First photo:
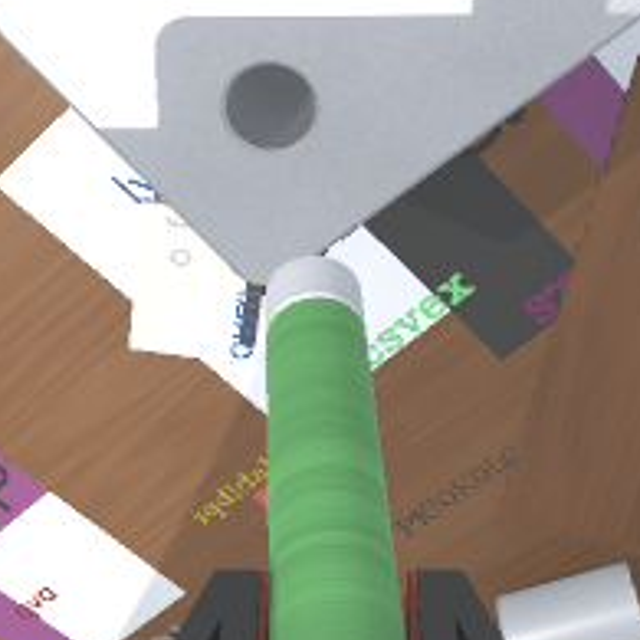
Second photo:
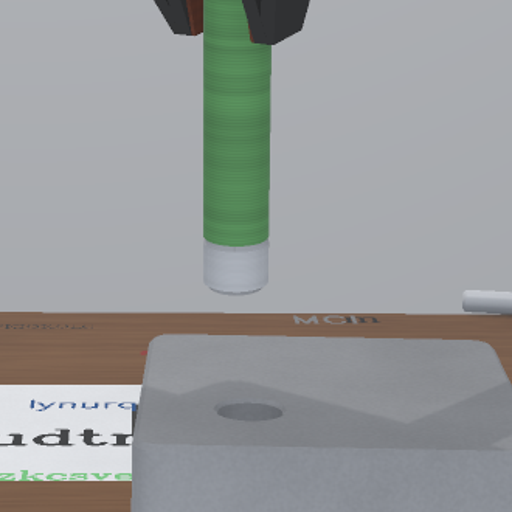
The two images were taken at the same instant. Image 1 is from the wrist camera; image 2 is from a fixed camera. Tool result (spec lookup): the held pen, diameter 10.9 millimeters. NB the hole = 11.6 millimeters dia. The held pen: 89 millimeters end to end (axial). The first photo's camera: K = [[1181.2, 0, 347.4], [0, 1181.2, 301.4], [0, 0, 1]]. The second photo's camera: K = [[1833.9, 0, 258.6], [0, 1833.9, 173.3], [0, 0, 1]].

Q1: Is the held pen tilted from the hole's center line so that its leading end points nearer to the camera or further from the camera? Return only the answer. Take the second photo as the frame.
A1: Further

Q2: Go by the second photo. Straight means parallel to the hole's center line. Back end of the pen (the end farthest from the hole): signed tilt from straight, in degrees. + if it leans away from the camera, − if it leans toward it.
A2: -6.7°

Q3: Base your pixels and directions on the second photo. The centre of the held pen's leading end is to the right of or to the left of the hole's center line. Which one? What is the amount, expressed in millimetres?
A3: 3.0 mm left
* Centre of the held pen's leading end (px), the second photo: [235, 286]
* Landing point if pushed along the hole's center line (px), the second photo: [232, 433]
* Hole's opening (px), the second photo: [250, 409]
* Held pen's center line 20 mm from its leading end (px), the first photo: [321, 405]
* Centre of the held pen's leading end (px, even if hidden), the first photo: [313, 290]
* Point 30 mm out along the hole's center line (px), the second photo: [254, 243]
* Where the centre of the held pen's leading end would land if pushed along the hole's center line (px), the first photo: [318, 195]
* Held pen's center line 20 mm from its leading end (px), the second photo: [236, 171]
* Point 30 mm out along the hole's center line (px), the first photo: [254, 211]

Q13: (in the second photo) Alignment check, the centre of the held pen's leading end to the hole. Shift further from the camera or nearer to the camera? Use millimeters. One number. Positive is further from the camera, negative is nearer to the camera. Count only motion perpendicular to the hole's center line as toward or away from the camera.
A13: 13.1

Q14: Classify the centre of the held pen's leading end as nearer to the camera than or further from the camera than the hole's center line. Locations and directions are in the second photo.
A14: Nearer
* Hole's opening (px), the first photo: [270, 109]

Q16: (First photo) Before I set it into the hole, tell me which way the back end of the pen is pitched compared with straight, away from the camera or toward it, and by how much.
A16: Away from the camera by 5.2°

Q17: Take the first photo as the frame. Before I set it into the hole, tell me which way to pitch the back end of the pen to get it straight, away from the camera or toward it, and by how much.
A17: Toward the camera by 5.2°
